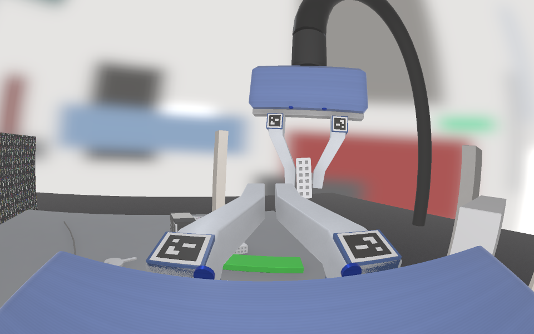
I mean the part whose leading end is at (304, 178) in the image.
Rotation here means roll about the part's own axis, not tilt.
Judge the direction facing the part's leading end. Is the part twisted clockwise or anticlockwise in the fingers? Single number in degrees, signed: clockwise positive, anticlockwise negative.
-6
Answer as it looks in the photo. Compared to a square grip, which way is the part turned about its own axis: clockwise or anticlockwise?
Anticlockwise
